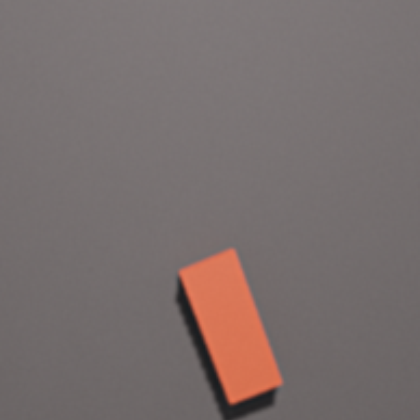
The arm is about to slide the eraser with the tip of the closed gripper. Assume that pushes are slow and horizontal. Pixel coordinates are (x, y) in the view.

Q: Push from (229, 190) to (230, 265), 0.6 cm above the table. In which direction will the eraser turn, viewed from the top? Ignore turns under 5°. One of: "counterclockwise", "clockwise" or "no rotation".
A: no rotation
